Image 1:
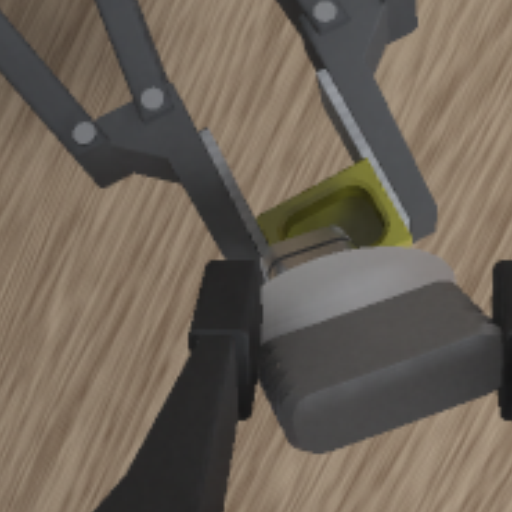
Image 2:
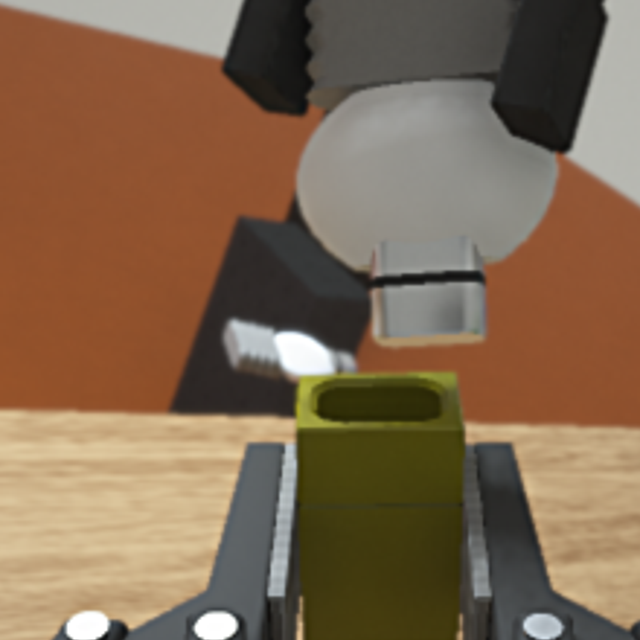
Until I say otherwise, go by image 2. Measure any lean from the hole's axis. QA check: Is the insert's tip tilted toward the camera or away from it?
The tip is tilted 33.0° toward the camera.
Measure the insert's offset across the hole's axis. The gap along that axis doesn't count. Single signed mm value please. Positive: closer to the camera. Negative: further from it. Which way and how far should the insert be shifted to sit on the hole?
4.4
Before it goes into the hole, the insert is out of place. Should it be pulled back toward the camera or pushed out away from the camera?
Pulled back
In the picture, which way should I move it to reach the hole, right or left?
left
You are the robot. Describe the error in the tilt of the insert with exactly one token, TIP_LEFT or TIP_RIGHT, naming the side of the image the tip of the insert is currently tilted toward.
TIP_RIGHT
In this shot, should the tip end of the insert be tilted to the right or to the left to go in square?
It should be tilted to the left.
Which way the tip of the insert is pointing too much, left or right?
It points too much to the right.
